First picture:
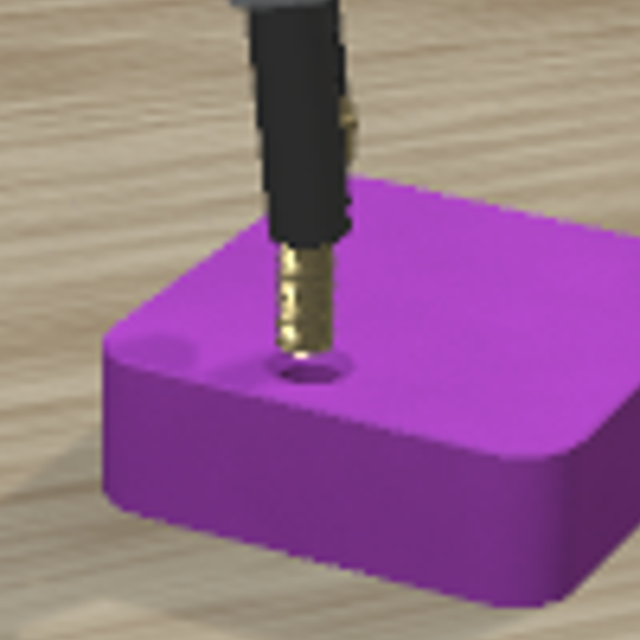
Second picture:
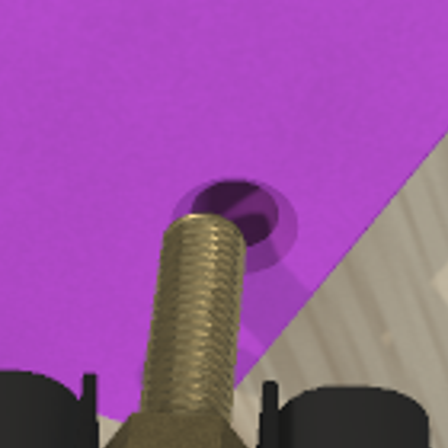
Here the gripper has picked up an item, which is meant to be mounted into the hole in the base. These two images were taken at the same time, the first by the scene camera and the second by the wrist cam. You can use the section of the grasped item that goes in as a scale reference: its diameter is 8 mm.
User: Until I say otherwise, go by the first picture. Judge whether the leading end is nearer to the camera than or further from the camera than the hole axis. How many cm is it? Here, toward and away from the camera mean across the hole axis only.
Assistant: further, 0.3 cm

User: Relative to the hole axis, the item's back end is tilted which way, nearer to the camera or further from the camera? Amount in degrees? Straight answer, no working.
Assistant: further, 3°
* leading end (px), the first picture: x=305, y=346
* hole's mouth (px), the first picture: x=310, y=364
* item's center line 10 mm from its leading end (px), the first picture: x=305, y=277
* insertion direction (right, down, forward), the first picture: [-0.06, 0.91, 0.42]
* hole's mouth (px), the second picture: x=234, y=227
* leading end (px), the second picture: x=204, y=242
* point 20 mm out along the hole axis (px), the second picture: x=232, y=378
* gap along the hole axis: 0.1 cm
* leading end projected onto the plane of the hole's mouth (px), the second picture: x=204, y=232
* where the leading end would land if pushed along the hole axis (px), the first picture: x=304, y=355
